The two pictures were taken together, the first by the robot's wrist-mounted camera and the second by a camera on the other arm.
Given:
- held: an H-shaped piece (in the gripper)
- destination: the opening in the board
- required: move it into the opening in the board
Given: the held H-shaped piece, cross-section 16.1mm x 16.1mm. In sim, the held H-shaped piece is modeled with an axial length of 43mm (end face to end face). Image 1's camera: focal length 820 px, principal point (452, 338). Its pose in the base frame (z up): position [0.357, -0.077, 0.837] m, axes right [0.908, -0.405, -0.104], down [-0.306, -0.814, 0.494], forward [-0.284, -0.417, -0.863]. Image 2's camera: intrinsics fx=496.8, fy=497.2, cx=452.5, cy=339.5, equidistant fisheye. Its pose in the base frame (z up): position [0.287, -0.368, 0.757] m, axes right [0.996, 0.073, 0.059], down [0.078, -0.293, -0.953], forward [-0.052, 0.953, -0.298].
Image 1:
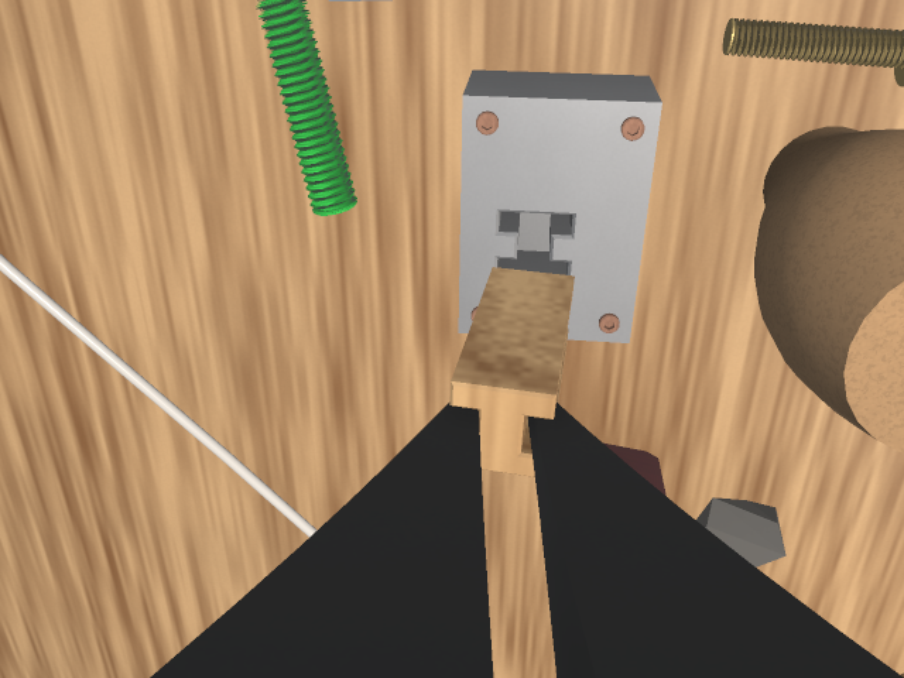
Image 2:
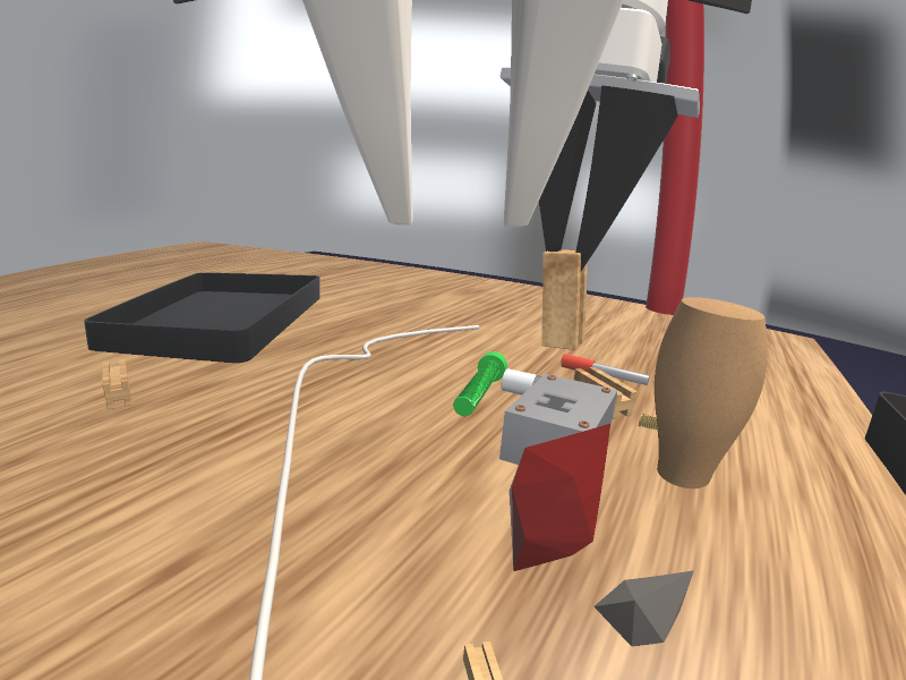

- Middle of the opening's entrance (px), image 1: (533, 248)
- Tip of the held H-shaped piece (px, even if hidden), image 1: (530, 306)
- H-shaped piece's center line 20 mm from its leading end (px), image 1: (517, 357)
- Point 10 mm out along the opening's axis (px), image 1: (532, 266)
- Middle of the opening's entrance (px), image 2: (555, 401)
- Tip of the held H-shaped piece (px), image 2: (563, 344)
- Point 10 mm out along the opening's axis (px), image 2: (558, 382)
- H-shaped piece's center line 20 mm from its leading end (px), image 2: (564, 302)
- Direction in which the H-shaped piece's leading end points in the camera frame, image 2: [0.02, 0.97, 0.26]
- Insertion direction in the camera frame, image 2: [-0.06, 0.95, 0.30]
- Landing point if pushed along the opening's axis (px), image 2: (555, 401)
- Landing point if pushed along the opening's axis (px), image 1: (533, 248)
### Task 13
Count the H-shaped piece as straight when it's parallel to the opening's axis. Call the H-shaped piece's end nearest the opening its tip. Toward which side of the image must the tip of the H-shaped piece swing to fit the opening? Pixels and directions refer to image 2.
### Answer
Left
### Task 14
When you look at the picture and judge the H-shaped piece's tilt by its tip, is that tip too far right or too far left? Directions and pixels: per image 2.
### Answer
The tip is too far right.
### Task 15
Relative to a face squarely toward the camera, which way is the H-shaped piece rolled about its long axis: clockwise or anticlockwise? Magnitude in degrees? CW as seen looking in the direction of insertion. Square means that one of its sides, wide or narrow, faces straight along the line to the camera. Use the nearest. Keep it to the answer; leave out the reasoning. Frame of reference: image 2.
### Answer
Clockwise, 17°
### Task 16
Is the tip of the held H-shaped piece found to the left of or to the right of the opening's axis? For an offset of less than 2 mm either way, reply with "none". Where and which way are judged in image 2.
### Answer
none
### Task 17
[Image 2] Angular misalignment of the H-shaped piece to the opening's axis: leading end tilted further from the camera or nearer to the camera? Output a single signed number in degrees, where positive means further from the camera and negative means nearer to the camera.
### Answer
-1
